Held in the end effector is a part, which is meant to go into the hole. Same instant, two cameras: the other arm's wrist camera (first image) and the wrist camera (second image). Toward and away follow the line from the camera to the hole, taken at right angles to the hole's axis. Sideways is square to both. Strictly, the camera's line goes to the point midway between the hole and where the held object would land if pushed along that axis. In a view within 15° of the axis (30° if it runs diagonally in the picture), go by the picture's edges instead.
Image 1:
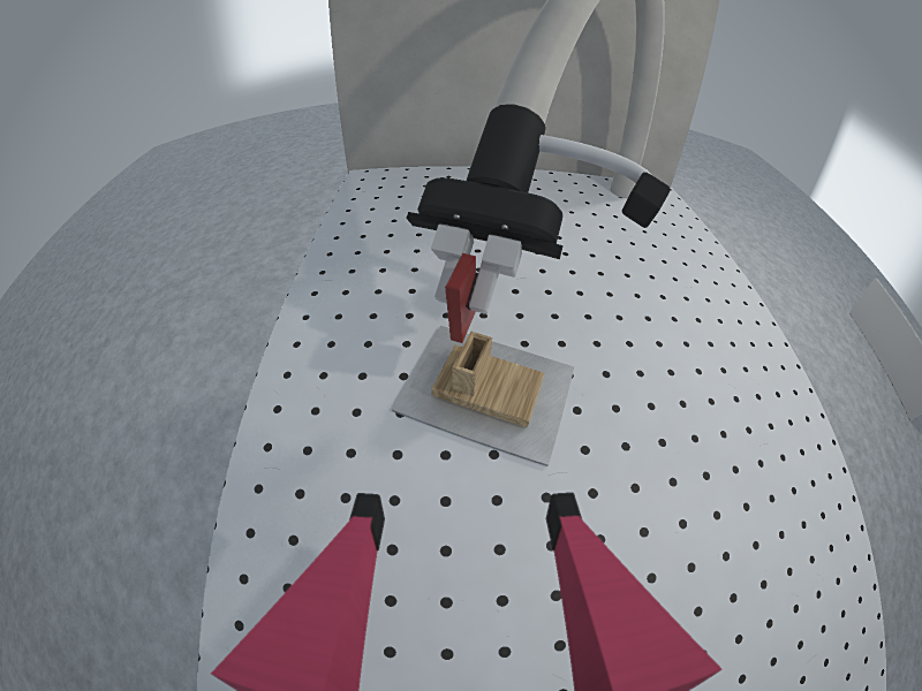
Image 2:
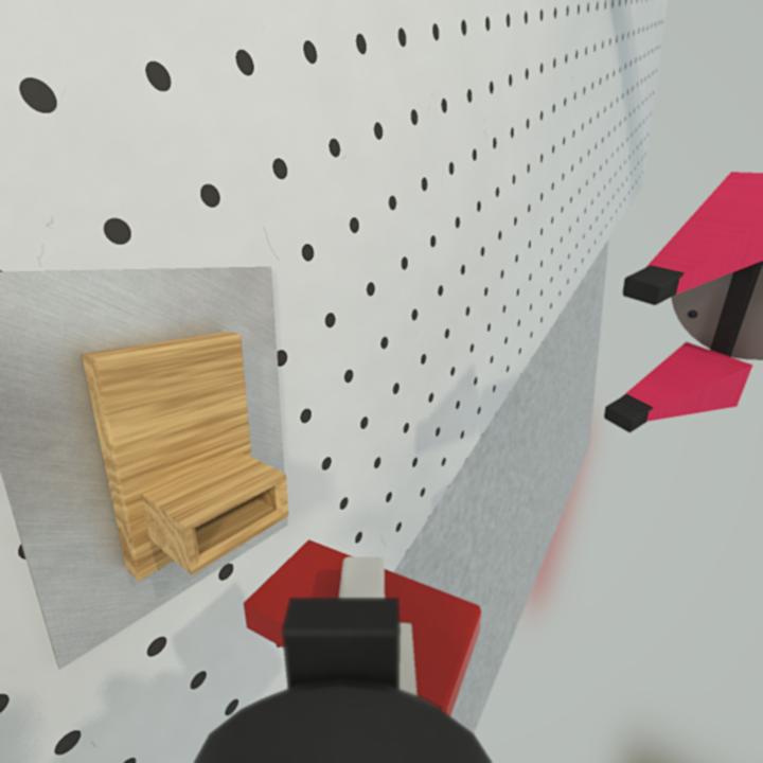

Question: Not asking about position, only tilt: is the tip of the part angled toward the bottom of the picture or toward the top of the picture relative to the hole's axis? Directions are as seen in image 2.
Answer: down
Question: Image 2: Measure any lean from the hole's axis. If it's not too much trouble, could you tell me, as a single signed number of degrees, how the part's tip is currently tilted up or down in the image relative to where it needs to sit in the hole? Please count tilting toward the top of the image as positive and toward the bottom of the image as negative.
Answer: -8.0°
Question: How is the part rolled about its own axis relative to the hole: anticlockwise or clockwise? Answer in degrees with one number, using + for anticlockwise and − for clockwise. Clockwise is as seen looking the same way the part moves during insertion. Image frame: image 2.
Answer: 1.3
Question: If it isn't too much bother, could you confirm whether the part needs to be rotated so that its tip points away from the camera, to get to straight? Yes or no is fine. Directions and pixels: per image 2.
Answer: Yes
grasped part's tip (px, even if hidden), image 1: (463, 325)
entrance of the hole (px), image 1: (473, 351)
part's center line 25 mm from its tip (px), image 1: (462, 306)
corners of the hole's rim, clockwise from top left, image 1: (473, 335), (486, 339), (472, 369), (459, 364)
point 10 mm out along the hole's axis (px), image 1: (473, 343)
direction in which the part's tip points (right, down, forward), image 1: [0.03, 0.51, 0.86]
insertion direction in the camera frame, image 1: [-0.02, 0.64, 0.77]
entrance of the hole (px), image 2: (243, 520)
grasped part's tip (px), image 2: (278, 578)
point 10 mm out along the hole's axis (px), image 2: (260, 531)
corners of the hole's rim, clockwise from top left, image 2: (198, 530), (278, 487), (280, 512), (202, 558)
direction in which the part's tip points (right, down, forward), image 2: [-0.88, -0.14, 0.45]
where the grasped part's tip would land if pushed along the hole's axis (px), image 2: (237, 549)
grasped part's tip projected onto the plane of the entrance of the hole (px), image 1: (462, 345)
